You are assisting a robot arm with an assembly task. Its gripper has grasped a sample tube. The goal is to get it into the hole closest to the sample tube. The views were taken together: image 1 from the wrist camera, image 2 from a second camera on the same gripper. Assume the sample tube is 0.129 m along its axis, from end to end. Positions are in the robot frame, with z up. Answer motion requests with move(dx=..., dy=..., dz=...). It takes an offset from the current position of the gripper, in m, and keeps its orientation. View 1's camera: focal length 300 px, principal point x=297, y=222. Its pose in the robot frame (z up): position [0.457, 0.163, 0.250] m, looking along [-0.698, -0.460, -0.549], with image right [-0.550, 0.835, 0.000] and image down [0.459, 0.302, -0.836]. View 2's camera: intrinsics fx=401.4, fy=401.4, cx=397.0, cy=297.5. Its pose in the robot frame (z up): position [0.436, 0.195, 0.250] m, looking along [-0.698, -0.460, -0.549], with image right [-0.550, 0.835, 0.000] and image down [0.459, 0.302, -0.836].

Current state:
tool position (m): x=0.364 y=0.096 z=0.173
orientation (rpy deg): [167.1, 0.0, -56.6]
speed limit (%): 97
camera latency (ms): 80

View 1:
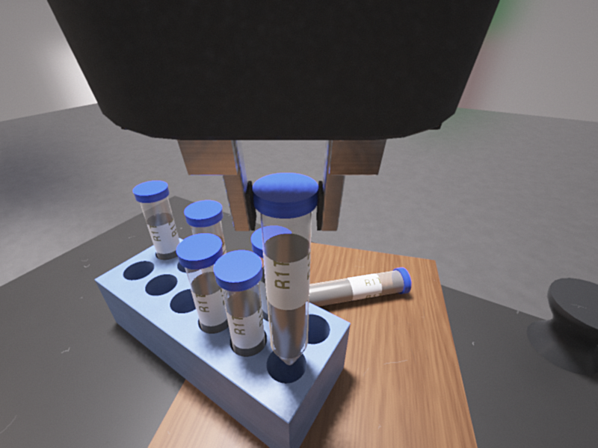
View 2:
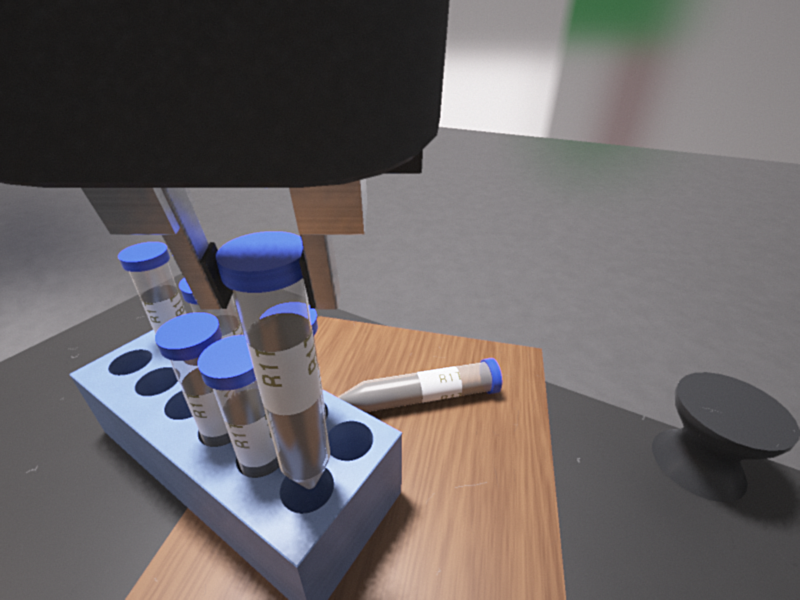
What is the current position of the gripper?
x=0.364 y=0.096 z=0.173
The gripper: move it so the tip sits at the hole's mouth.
move(dx=0.001, dy=-0.002, dz=-0.004)
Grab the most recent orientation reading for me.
[167.1, 0.0, -56.6]
